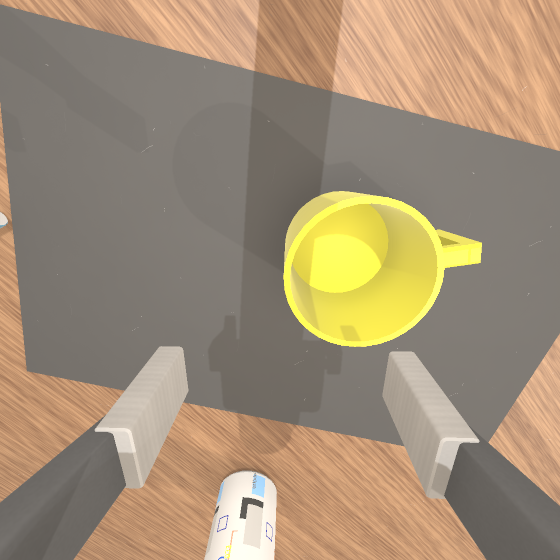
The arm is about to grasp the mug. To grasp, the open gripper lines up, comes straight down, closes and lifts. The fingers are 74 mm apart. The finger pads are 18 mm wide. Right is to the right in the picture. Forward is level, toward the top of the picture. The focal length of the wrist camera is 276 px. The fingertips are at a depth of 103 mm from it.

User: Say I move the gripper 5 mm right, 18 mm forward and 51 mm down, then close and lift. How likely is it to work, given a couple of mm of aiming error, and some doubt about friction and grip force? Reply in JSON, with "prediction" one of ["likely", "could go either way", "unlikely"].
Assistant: {"prediction": "unlikely"}

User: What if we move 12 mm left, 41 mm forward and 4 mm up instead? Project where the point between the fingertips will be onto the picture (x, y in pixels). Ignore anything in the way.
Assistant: (245, 270)

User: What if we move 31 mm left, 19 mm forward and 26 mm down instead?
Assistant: (214, 296)

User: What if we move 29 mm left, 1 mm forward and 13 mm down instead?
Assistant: (216, 348)

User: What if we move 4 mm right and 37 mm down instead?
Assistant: (293, 323)
